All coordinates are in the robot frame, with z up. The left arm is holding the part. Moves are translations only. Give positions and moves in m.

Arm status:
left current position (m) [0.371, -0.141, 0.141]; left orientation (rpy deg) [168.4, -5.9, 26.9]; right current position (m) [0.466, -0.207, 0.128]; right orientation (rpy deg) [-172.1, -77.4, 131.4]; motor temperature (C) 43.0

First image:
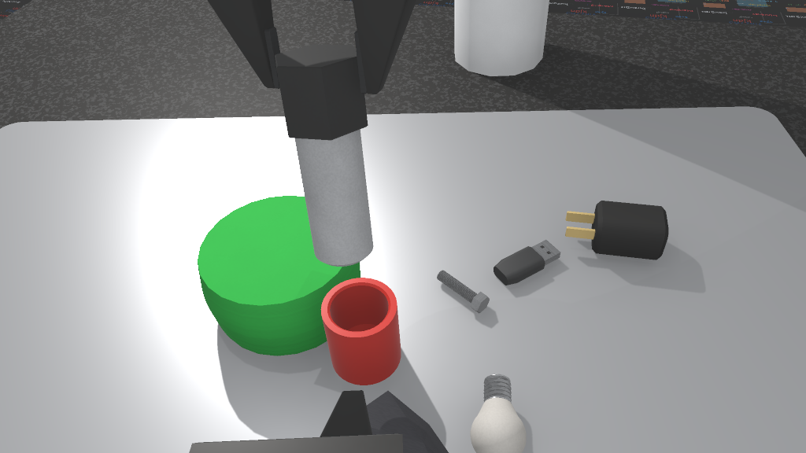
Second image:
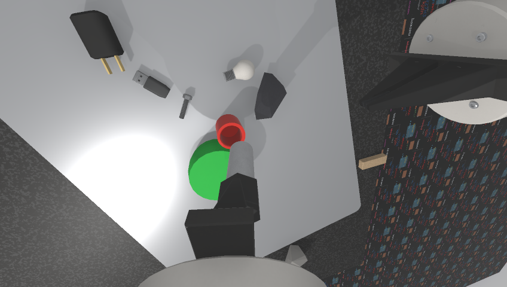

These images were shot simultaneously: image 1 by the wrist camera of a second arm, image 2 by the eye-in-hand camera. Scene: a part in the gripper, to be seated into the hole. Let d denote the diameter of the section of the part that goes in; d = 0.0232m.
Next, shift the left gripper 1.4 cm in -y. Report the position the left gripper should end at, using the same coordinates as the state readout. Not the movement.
[0.371, -0.155, 0.141]
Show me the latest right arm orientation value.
[-172.1, -77.4, 131.4]
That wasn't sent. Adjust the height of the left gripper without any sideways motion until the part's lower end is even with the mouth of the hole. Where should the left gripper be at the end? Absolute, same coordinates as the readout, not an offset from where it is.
[0.371, -0.141, 0.102]
